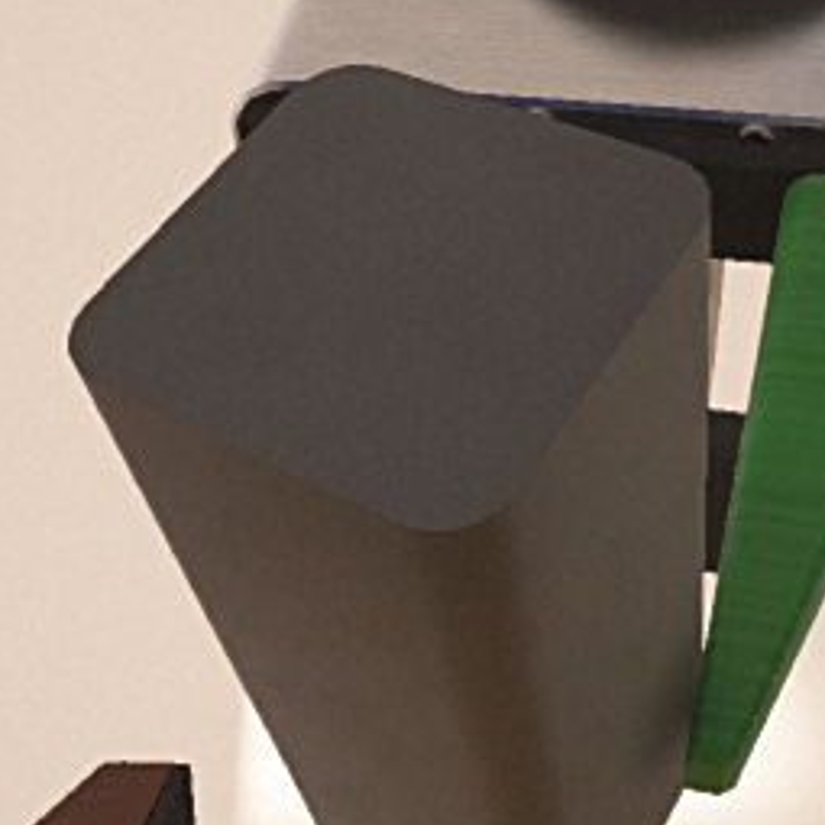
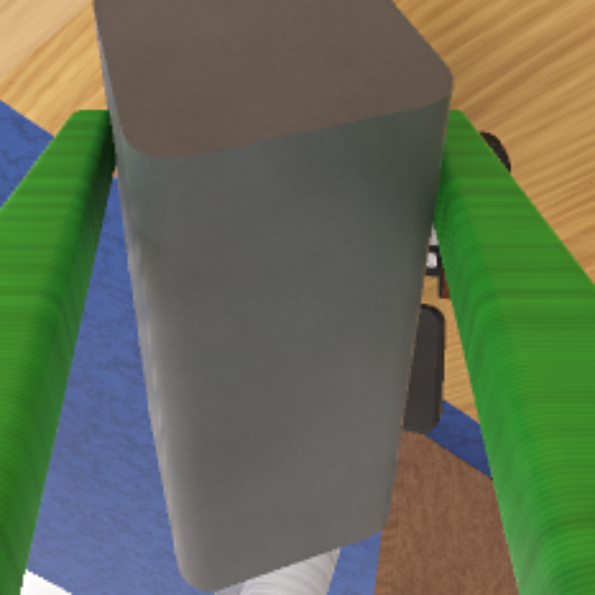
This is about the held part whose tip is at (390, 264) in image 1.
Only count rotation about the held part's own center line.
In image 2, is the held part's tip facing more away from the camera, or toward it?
away

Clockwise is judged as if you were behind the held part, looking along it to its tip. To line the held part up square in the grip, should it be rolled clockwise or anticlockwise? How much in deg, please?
clockwise, 17°

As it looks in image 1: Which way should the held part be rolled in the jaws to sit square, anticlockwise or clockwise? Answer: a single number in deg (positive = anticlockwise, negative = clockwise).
17
